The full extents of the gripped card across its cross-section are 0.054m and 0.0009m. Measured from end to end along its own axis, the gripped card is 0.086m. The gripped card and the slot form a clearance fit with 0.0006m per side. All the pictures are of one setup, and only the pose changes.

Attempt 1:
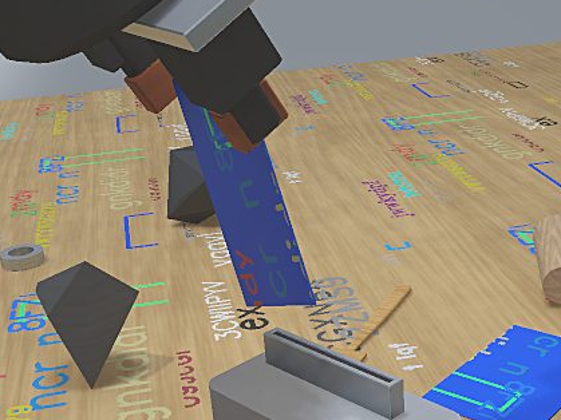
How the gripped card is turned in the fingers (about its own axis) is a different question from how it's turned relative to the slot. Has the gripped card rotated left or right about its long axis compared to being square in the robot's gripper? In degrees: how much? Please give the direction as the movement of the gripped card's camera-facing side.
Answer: 1 degree right

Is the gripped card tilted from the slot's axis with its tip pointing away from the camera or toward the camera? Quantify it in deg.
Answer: 17 degrees toward

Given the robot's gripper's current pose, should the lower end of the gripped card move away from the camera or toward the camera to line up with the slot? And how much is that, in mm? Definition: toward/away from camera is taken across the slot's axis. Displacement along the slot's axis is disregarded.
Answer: 15 mm toward
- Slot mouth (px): (329, 354)
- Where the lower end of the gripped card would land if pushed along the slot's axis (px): (282, 338)
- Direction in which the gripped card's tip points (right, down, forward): [0.30, 0.94, 0.13]

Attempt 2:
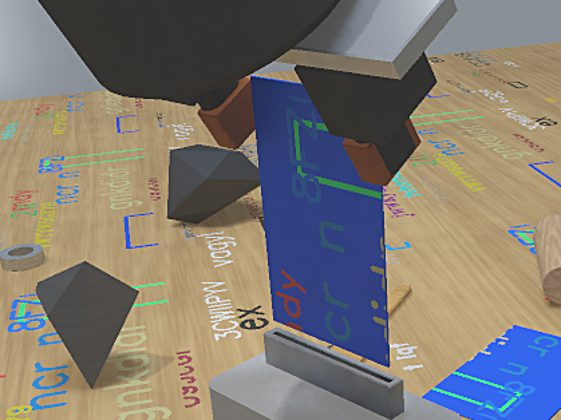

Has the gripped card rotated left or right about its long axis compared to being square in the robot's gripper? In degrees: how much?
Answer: 0 degrees

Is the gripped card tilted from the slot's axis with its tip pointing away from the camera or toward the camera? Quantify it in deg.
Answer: 0 degrees

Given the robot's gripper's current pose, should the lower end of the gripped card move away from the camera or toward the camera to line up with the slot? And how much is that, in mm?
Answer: 0 mm
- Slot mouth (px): (329, 354)
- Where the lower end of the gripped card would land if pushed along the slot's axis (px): (329, 354)
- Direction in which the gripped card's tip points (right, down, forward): [0.06, 0.91, 0.41]

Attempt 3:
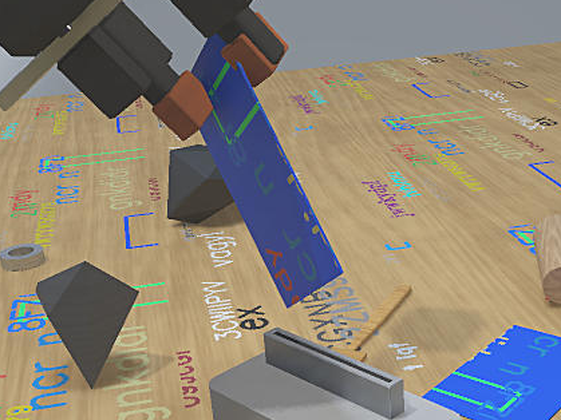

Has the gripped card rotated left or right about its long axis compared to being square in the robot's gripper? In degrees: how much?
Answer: 30 degrees left

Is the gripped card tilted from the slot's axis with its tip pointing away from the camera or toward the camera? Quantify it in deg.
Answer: 27 degrees toward

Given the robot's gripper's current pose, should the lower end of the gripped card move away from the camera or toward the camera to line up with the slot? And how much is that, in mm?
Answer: 1 mm toward
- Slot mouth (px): (329, 354)
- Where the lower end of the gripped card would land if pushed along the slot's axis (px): (318, 354)
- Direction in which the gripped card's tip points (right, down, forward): [0.44, 0.90, -0.04]

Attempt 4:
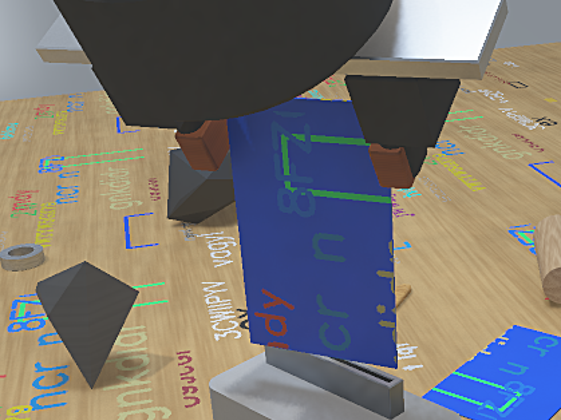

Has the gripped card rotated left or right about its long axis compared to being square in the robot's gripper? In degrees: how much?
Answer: 0 degrees

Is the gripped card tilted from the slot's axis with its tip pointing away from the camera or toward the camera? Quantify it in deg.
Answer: 0 degrees

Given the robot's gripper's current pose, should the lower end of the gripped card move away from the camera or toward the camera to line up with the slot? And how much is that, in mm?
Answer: 3 mm away
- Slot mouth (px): (329, 354)
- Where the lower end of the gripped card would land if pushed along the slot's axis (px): (322, 359)
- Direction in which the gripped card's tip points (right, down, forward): [0.06, 0.91, 0.41]

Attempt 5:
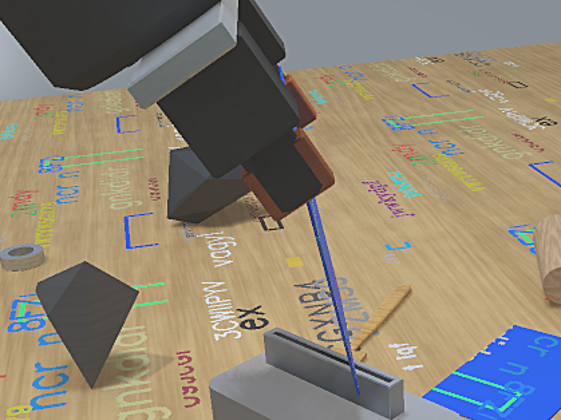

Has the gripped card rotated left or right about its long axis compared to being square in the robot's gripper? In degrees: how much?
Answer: 1 degree left

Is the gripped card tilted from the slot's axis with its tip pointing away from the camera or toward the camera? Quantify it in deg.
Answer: 11 degrees away

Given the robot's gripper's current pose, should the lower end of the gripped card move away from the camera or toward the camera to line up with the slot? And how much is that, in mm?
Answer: 6 mm away
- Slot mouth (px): (329, 354)
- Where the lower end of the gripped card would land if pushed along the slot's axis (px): (349, 361)
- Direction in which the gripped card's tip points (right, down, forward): [0.21, 0.80, 0.57]

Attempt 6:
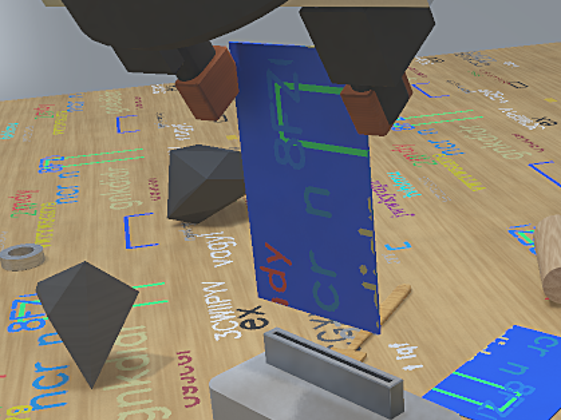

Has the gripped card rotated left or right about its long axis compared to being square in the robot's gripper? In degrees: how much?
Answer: 7 degrees left

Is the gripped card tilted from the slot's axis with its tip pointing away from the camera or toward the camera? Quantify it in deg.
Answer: 2 degrees toward

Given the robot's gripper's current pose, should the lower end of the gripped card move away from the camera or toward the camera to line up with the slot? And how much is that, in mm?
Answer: 3 mm away
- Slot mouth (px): (329, 354)
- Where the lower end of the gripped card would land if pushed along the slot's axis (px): (319, 360)
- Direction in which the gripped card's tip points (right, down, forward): [0.08, 0.92, 0.38]

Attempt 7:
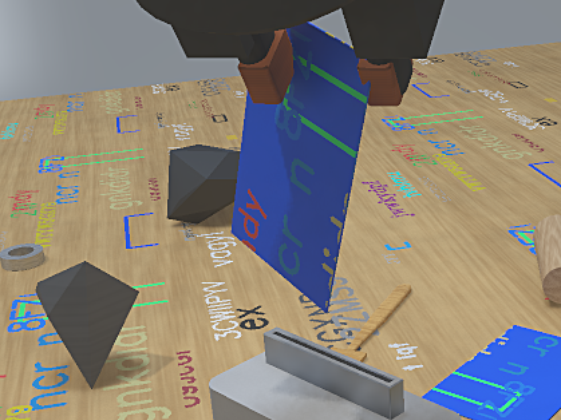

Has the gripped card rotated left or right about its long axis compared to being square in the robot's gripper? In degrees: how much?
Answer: 30 degrees left

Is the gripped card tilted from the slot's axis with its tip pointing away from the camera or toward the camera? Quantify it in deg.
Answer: 10 degrees away

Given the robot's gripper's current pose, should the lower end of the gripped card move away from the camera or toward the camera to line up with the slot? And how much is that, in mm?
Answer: 17 mm toward
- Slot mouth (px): (329, 354)
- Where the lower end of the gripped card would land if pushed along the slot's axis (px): (282, 336)
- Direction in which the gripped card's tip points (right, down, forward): [-0.16, 0.82, 0.55]

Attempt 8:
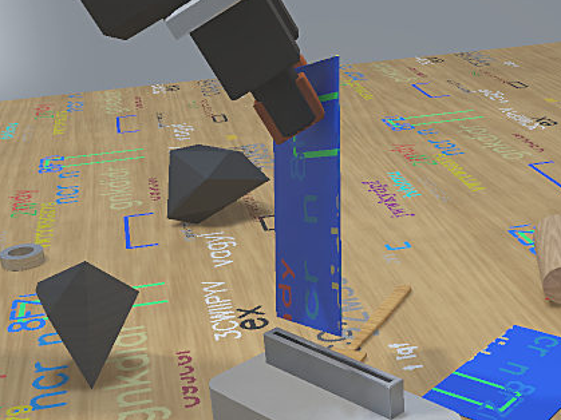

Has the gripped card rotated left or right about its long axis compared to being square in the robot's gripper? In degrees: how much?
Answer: 22 degrees right

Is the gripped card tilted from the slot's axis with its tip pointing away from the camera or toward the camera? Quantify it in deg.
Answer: 18 degrees toward

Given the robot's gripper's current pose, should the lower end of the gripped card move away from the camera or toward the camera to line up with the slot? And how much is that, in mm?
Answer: 6 mm toward
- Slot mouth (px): (329, 354)
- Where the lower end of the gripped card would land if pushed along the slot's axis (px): (308, 347)
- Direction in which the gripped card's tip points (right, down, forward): [0.01, 0.99, 0.10]
